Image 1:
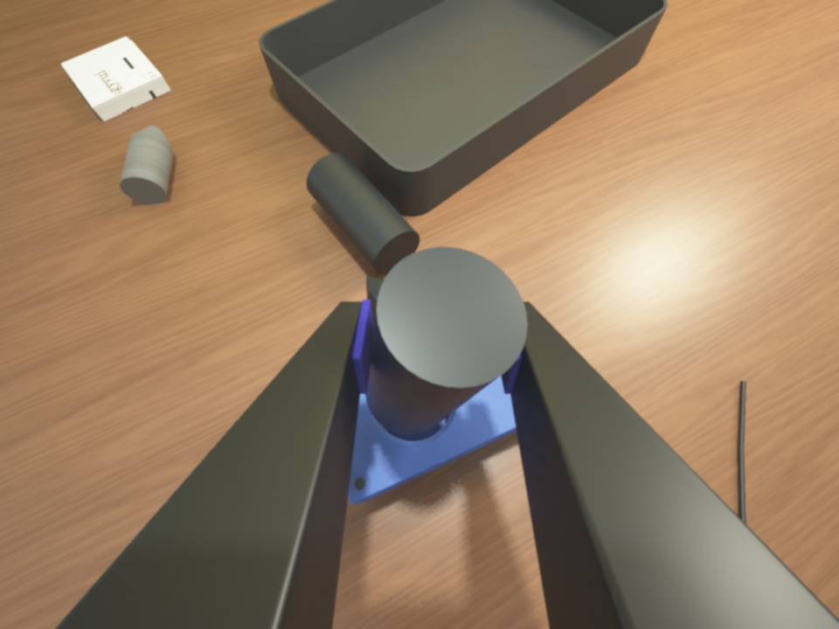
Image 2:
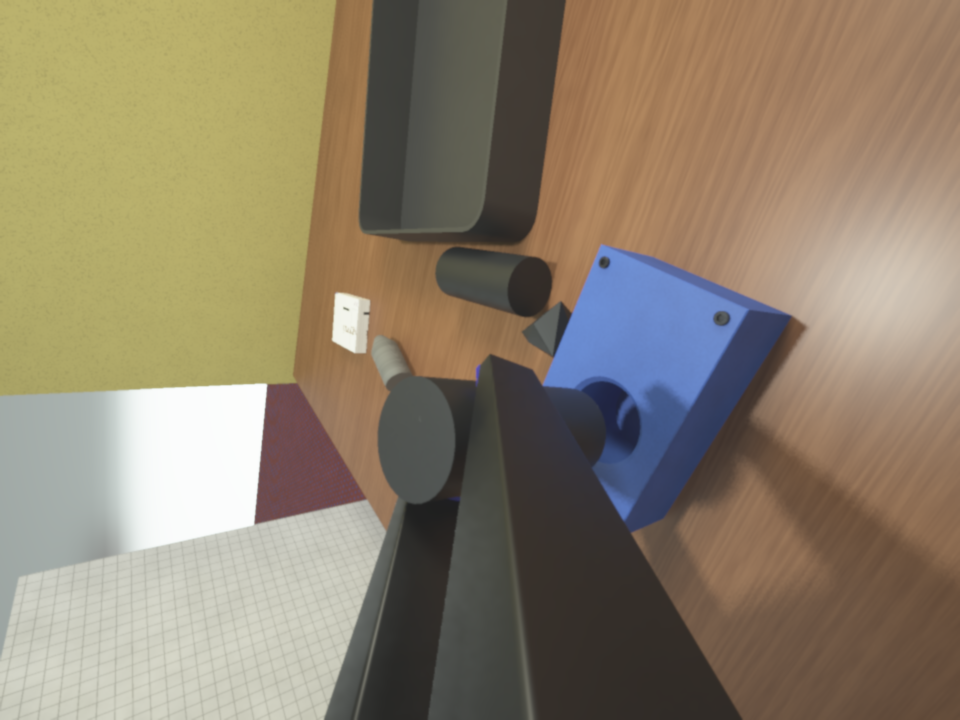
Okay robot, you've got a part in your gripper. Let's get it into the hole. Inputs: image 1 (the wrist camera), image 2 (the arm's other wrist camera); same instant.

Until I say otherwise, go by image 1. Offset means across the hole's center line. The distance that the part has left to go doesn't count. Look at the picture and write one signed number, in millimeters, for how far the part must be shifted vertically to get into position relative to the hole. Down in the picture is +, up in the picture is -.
-1 mm

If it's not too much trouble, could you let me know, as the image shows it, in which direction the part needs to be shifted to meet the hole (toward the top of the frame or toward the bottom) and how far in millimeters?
Toward the top of the frame, 1 mm

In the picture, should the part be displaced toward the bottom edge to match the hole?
No

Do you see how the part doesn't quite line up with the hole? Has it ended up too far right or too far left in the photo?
It's ended up too far left.

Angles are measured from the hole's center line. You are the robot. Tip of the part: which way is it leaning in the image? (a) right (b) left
b

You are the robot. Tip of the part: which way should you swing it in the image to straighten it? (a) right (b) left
a

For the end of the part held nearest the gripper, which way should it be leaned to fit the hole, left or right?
left
